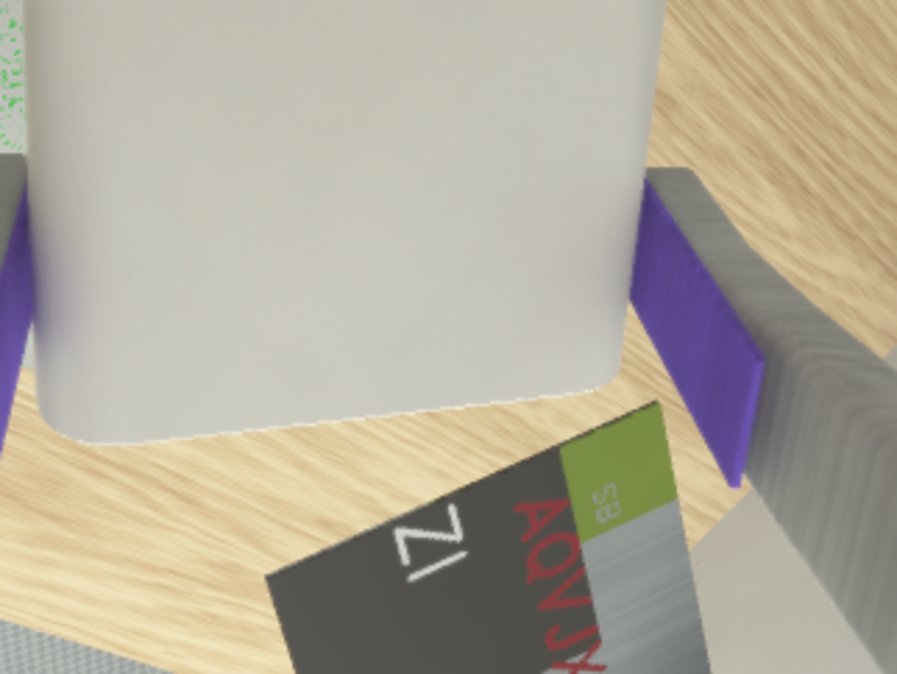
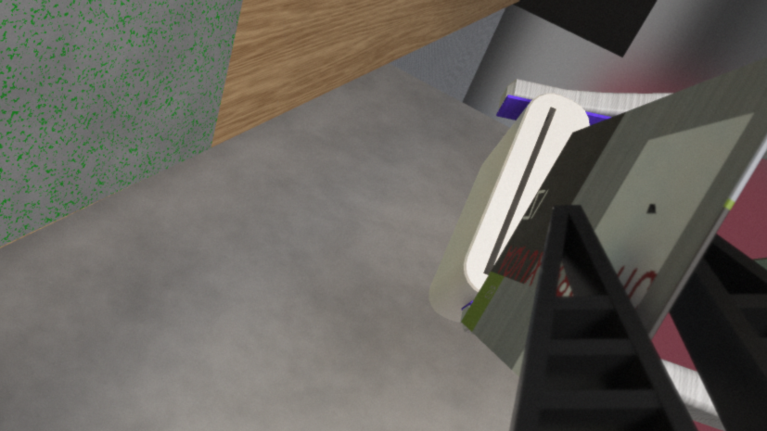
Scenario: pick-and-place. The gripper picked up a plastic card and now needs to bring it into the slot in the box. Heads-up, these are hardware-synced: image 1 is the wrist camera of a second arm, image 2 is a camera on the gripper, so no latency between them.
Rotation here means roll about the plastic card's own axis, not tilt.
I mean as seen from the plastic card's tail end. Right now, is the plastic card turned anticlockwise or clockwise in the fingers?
Clockwise

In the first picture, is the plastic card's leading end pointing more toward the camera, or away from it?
Toward
